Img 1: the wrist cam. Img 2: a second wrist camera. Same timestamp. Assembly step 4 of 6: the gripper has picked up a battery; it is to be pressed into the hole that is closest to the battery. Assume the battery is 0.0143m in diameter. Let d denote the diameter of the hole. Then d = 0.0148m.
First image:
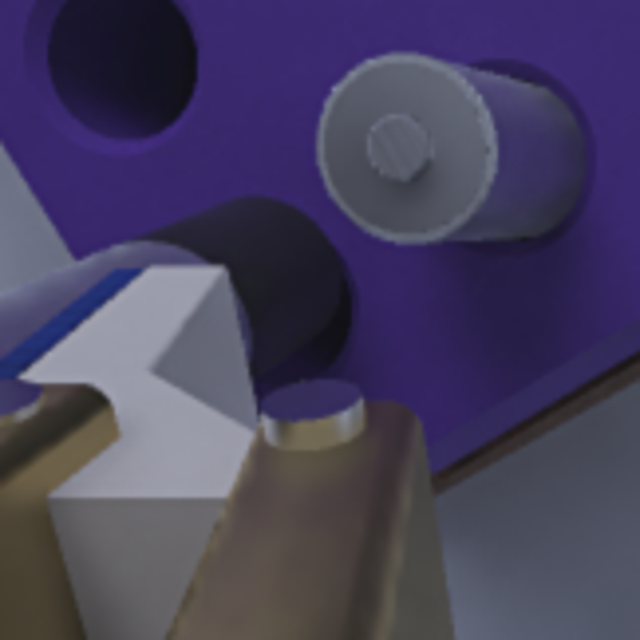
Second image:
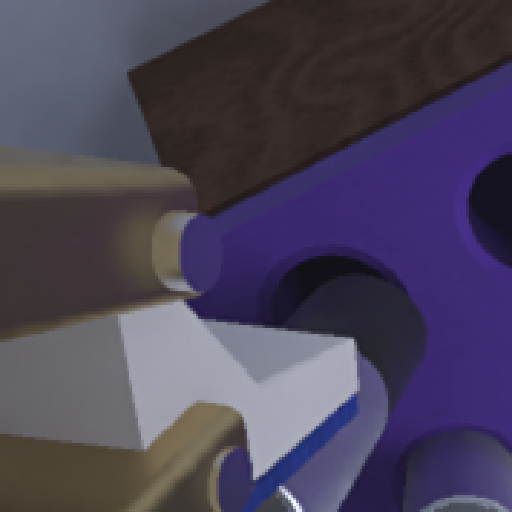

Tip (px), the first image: x=264, y=273
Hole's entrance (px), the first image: x=269, y=308
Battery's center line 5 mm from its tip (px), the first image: x=242, y=285
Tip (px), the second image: x=366, y=330
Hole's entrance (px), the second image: x=337, y=317
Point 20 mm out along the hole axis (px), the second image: x=321, y=361
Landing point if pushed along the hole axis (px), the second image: x=368, y=325
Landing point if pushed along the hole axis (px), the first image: x=277, y=272
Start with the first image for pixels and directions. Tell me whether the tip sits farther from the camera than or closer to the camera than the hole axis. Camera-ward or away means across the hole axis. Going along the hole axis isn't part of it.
Closer
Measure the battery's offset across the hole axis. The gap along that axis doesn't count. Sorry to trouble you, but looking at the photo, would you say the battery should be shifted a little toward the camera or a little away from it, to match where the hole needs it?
away
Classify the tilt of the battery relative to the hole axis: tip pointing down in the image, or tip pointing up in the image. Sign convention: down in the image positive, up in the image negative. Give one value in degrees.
-11
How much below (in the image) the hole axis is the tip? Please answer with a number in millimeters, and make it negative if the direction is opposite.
-3
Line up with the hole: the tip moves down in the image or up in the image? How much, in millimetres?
Down, 3 mm
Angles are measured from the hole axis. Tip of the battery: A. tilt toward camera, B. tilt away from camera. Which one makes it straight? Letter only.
A
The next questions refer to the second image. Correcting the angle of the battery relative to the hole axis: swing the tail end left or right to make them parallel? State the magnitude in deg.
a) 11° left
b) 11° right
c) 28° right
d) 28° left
b
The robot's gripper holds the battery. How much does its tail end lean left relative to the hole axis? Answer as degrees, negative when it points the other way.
+11
